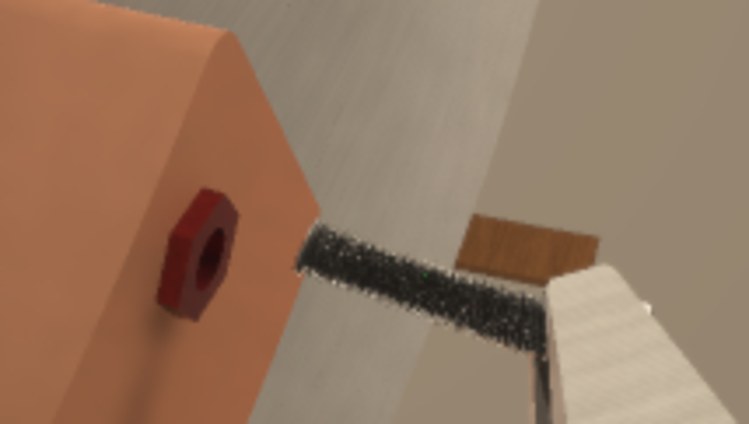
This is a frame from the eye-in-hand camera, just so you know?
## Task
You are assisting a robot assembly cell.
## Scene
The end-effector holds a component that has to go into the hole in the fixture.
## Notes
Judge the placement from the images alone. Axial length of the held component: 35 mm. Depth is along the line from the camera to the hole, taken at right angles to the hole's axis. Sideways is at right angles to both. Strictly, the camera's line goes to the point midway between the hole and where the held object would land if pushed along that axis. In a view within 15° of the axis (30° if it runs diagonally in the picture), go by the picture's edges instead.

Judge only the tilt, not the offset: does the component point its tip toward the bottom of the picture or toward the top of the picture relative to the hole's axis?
up
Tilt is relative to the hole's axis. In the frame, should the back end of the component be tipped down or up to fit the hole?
up
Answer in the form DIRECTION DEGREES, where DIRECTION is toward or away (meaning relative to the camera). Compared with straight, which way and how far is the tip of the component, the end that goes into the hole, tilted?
toward 8
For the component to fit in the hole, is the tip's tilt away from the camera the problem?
No
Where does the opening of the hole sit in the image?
(210, 259)
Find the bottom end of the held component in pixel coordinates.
(304, 244)
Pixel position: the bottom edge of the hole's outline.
(199, 291)
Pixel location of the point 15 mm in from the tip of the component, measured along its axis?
(447, 297)
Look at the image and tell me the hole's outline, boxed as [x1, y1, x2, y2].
[195, 227, 224, 291]
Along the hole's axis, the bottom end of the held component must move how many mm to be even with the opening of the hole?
8.9 mm
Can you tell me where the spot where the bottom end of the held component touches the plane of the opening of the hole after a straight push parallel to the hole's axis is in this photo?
(220, 222)
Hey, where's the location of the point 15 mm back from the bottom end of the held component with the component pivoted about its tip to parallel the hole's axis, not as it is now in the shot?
(452, 280)
